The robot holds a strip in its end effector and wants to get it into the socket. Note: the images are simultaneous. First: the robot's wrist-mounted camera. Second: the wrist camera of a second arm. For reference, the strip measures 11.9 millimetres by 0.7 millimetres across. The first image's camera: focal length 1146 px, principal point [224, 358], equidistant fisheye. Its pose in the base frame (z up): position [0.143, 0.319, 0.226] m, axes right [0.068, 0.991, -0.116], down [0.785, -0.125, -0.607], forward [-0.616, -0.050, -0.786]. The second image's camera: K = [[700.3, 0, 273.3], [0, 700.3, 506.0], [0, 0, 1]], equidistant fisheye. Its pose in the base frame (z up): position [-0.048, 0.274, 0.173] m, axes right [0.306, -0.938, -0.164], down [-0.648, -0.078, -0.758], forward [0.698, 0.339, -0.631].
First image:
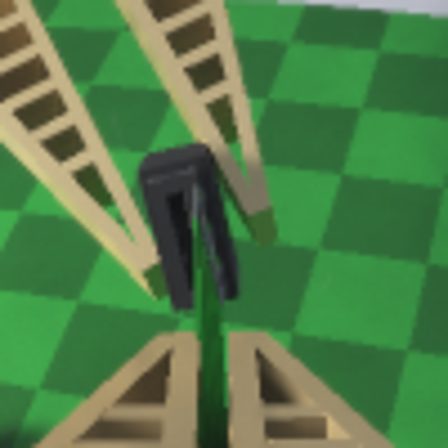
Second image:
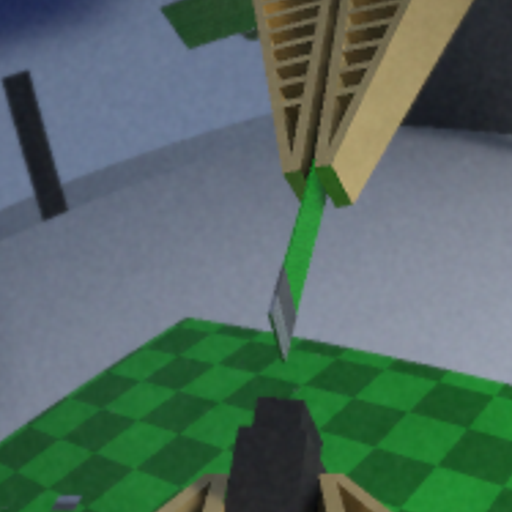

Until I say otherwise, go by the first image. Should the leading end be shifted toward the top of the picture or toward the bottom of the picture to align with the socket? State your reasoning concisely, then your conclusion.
Leading end at [206, 230], socket at [187, 242]
Gap along the axis ≈ 12.2 mm
Pushed straight in, it lands at [208, 213]
Its miss has a component of 28.8 px toward the top of the picture
Scale that way ≈ 7.27 px/mm
Offset = 28.8 / 7.27 = 4.0 mm
Answer: down
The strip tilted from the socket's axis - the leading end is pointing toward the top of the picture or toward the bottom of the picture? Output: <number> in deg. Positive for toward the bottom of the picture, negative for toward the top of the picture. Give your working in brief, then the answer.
Leading end at [206, 230]
30 mm back along its center line: [211, 345]
If it were straight, that would be at [198, 287]
The difference has a component of 60.2 px toward the bottom of the picture
At about 9.68 px/mm, that's 60.2 / 9.68 = 6.2 mm
Its tail end leans asin(6.2 / 30) = 12° that way, so its leading end points toward the top of the picture
Answer: -12
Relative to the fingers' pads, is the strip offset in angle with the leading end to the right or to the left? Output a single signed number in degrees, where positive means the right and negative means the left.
-1
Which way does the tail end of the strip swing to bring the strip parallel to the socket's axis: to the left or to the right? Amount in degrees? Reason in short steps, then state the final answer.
Leading end at [206, 230]
30 mm back along its center line: [211, 345]
If it were straight, that would be at [198, 287]
The difference has a component of 12.1 px to the right
At about 10.03 px/mm, that's 12.1 / 10.03 = 1.2 mm
Its tail end leans asin(1.2 / 30) = 2° that way, so its leading end points to the left
Answer: left, 2°
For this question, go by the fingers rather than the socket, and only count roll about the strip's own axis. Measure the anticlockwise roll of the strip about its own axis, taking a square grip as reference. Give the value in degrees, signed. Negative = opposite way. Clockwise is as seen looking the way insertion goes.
13
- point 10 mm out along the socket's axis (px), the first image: [183, 257]
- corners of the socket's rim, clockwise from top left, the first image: [167, 196], [182, 192], [206, 286], [191, 290]
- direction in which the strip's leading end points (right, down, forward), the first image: [-0.03, -0.49, 0.87]
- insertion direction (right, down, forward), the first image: [0.01, -0.30, 0.95]
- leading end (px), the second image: [276, 339]
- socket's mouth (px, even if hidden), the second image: [292, 420]
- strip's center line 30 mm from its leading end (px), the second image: [310, 214]
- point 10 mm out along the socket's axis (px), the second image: [302, 361]
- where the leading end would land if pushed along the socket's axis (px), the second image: [264, 411]
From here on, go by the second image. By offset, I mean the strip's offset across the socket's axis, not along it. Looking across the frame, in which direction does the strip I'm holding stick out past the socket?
To the left.
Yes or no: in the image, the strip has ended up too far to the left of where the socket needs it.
Yes
